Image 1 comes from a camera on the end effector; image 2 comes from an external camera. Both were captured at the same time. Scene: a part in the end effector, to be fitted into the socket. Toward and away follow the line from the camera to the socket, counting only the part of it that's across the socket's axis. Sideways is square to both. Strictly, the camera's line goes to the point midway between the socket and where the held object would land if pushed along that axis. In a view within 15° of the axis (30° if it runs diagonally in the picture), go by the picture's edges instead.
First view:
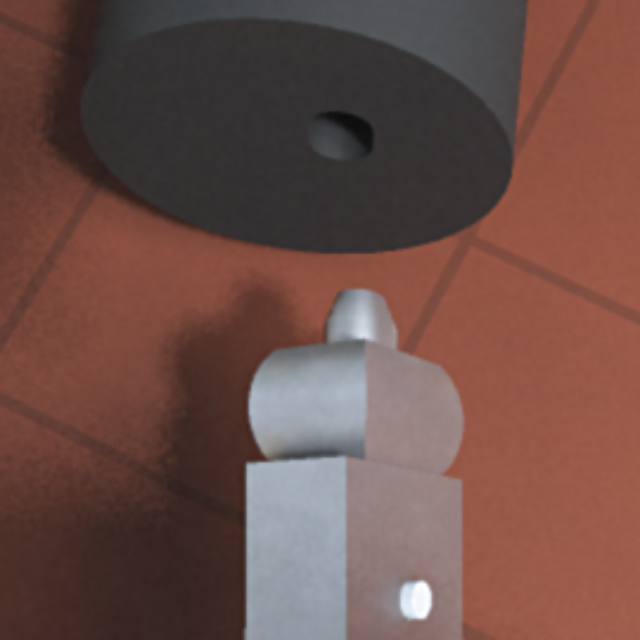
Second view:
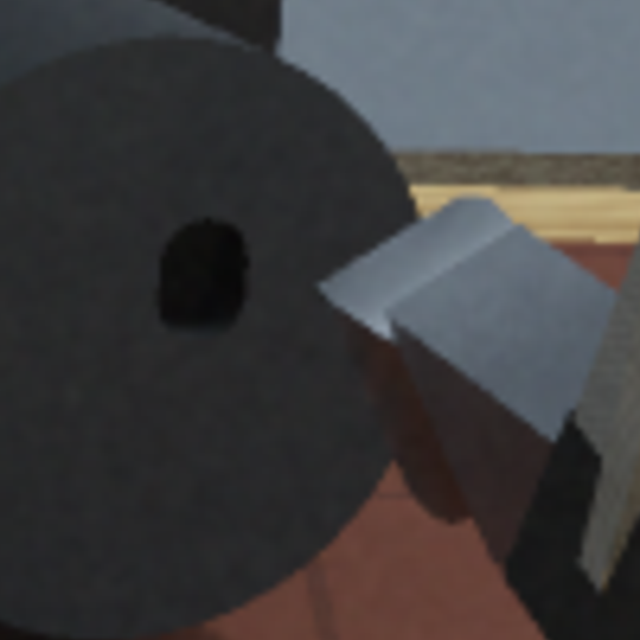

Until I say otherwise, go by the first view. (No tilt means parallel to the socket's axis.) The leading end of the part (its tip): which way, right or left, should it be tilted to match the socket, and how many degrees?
Right, 6.7°
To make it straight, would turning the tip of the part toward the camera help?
No
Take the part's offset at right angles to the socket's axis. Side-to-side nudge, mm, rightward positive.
-4.4 mm
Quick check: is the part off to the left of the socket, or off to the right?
It's off to the right.
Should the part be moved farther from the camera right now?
Yes
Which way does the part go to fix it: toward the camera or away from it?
Away from the camera, 4.4 mm.
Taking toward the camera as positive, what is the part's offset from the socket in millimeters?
4.4 mm
